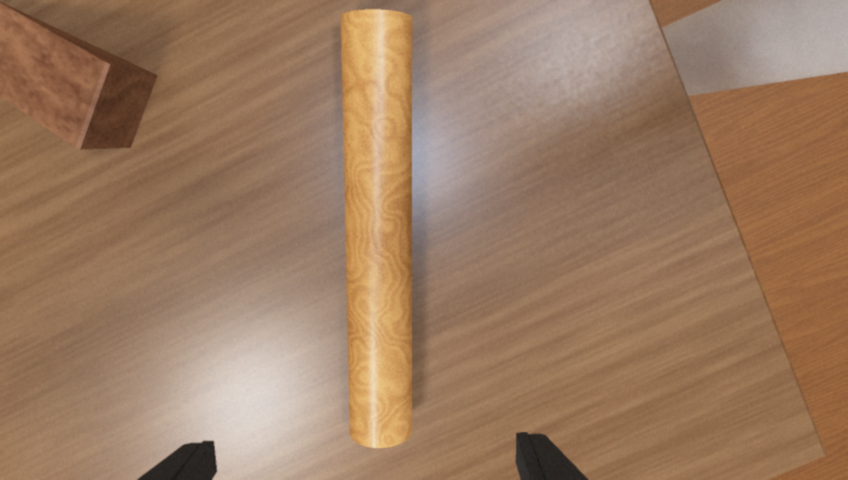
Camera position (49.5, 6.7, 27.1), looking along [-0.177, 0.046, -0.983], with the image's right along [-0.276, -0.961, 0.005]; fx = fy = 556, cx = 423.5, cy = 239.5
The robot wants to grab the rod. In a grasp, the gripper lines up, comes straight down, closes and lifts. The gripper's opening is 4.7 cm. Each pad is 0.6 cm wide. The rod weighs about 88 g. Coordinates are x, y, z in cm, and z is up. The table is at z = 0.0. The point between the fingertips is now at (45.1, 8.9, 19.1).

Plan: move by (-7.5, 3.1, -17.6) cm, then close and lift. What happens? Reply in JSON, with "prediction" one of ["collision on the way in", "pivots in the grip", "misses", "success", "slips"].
{"prediction": "success"}

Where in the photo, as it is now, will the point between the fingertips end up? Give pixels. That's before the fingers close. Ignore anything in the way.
(385, 401)

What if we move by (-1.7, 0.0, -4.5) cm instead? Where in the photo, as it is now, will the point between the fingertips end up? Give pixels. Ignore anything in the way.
(404, 409)
